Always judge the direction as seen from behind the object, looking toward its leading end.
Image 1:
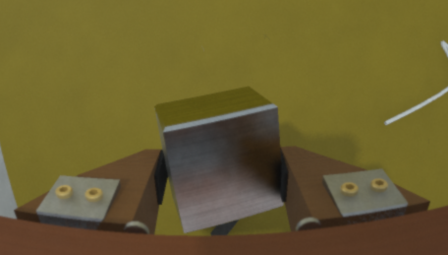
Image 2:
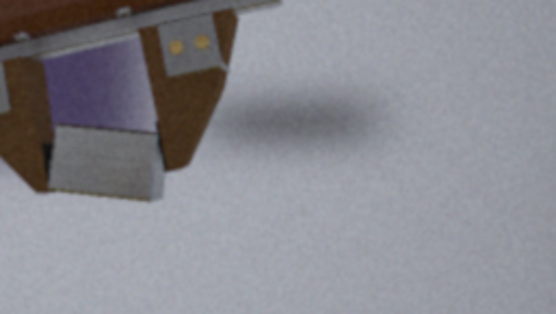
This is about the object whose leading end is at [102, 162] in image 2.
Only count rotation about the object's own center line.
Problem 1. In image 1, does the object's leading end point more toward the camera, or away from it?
Away
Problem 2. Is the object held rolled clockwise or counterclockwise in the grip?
Counterclockwise
